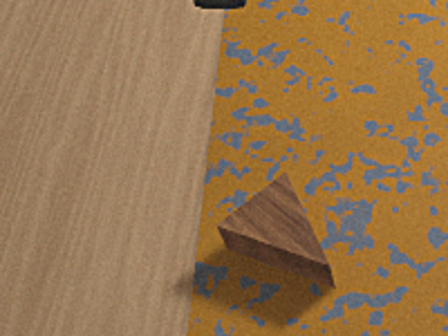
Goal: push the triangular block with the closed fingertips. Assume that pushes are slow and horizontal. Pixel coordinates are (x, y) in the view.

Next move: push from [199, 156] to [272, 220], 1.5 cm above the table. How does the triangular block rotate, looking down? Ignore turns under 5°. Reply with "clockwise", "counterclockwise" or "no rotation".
no rotation
